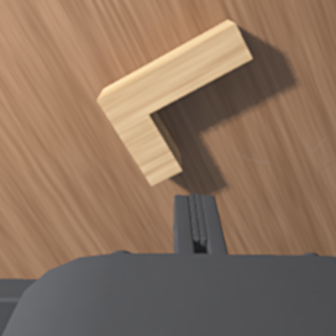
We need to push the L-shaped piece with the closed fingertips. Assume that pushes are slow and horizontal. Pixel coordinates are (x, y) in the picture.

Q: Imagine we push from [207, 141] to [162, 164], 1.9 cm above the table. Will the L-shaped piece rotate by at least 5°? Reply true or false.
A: true
